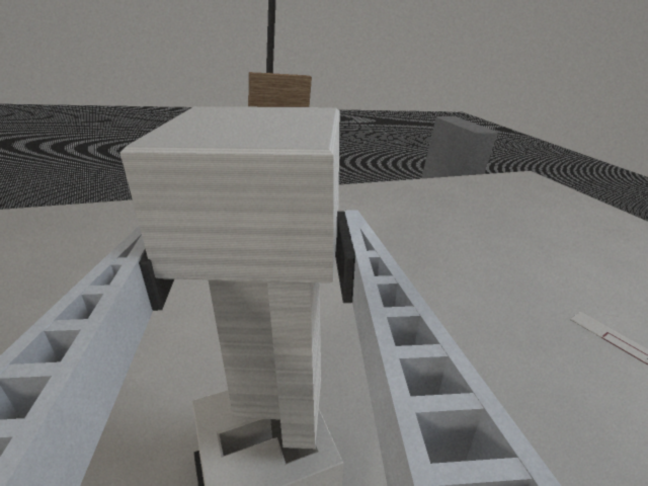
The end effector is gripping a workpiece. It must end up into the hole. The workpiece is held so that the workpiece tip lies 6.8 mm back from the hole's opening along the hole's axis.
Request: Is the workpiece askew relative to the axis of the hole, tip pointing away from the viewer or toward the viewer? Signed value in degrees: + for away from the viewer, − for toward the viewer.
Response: -2.6
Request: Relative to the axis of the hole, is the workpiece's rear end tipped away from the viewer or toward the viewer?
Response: Away
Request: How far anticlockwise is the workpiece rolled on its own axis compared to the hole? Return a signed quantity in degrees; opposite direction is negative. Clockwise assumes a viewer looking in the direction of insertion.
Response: -25.3
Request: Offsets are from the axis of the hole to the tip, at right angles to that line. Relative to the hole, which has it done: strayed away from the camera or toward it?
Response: away
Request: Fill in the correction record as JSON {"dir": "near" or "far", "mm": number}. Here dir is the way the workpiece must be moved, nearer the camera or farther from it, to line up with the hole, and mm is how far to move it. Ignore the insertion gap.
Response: {"dir": "near", "mm": 1.2}
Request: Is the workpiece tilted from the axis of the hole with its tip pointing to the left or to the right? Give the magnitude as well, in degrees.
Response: Right, 0.6 degrees
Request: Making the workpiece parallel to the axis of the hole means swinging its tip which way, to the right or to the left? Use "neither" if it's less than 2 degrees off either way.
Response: neither
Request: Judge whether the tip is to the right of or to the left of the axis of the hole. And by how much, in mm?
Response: Right, 5.7 mm
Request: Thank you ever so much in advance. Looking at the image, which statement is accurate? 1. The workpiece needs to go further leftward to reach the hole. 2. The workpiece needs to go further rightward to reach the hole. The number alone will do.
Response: 1
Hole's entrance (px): (262, 429)
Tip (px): (277, 411)
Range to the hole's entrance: 15.9 cm
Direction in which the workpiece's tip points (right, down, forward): [0.00, 0.86, 0.50]
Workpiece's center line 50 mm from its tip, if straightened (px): (268, 300)
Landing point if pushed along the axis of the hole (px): (278, 423)
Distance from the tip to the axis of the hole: 5.8 mm
